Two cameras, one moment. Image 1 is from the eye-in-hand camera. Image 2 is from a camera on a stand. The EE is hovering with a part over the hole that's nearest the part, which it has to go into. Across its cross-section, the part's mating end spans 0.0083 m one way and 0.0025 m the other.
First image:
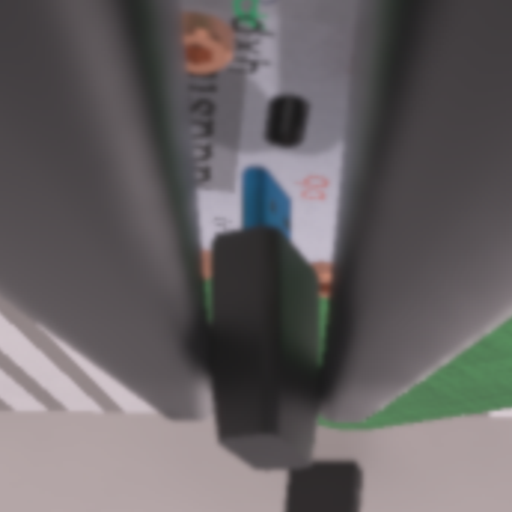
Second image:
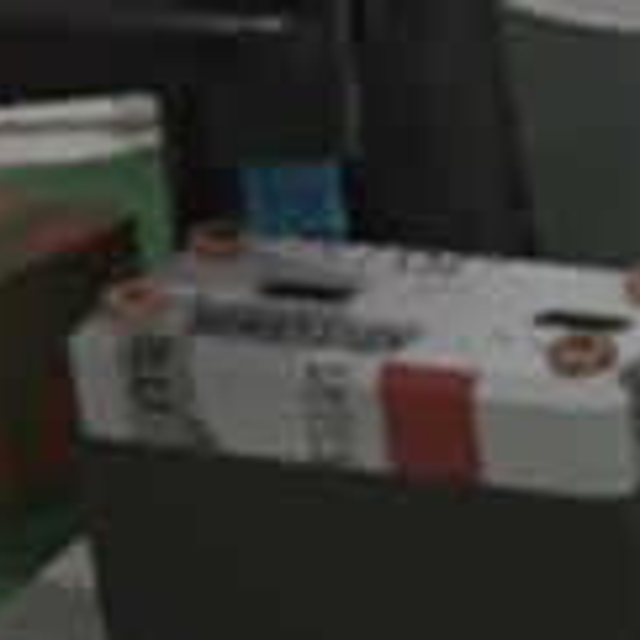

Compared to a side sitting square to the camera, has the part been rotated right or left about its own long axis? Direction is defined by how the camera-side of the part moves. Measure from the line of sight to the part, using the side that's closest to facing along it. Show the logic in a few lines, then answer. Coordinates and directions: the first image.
Across its leading end, its midline runs from (254, 186) to (280, 182)
Square to the camera, that would run from (253, 184) to (281, 184)
So it's rolled about 21° left
=> Left
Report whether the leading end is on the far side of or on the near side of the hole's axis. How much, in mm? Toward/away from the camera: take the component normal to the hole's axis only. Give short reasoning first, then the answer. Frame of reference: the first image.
The first image: leading end at (267, 184), hole at (286, 121)
The second image: leading end at (297, 233), hole at (304, 292)
Let g be the gap along the axis, d the offset away from the first image's camera, and s the offset to the right in the first image
s ≈ -1.1 mm
In the first image it looks 5.7 mm out along the axis: 0.87 g + 0.5 d = 5.7
In the second image it looks 0.2 mm across the axis (right is positive): 0.86 d + 0.5 s = 0.2
Solving: g = 6.1 mm, d = 0.9 mm
=> Far side, 0.9 mm
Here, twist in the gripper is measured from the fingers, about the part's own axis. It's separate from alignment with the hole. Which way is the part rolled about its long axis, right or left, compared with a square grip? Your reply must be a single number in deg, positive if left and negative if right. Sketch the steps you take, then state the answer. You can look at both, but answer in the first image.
Across its leading end, its midline runs from (254, 186) to (280, 182)
Square in the fingers, that would run from (253, 184) to (281, 184)
So it's rolled about 21° left
=> 21
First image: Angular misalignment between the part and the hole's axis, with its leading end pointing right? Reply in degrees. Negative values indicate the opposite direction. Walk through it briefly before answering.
Leading end at (267, 184)
20 mm back along its center line: (266, 393)
If it were straight, that would be at (245, 391)
The difference has a component of 20.9 px right
At about 11.52 px/mm, that's 20.9 / 11.52 = 1.8 mm
Its back end leans asin(1.8 / 20) = 5° that way, so its leading end points left
=> -5
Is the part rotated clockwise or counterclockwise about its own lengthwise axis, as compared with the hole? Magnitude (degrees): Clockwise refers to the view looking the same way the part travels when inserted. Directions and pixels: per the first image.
Counterclockwise, 25 deg
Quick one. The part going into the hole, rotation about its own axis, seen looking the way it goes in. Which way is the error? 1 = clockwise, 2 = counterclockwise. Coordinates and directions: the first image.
2
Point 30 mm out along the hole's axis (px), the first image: (253, 433)
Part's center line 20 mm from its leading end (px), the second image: (272, 6)
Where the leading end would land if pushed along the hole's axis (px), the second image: (307, 297)
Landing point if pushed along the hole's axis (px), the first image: (273, 125)
